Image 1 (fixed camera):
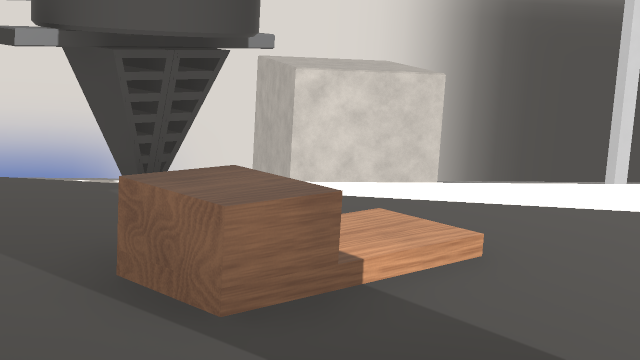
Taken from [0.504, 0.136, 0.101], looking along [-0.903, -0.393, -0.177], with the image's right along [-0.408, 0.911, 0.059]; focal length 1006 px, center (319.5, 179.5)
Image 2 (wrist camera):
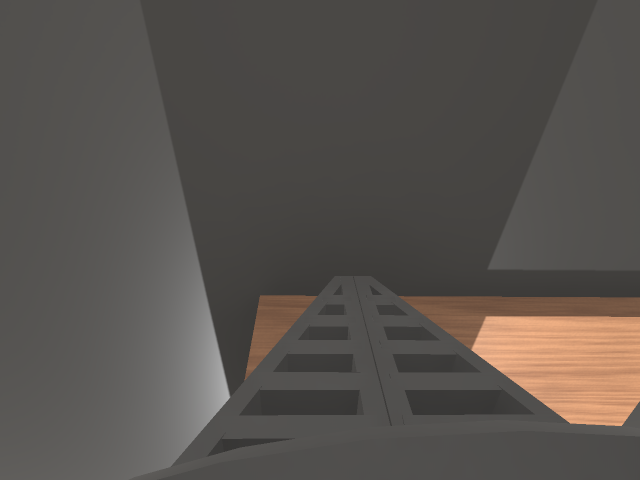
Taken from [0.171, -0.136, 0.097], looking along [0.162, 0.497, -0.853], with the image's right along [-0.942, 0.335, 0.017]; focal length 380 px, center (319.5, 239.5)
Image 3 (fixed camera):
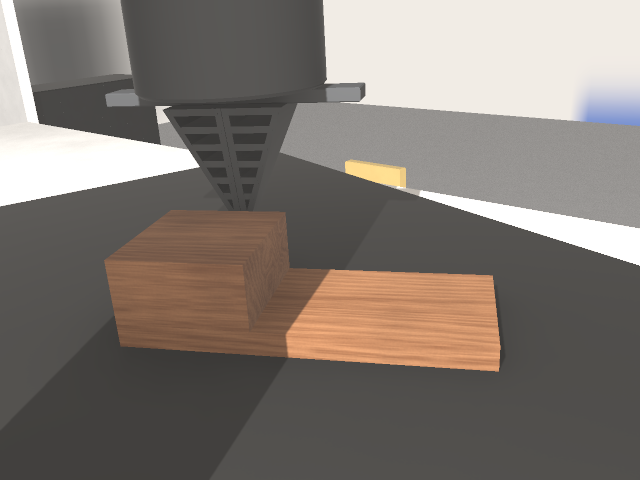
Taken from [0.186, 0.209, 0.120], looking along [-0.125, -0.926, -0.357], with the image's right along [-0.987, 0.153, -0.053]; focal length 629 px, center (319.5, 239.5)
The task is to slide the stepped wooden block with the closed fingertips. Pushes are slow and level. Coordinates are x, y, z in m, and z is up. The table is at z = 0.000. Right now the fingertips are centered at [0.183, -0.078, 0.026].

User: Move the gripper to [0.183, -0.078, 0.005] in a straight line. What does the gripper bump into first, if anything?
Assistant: Nothing
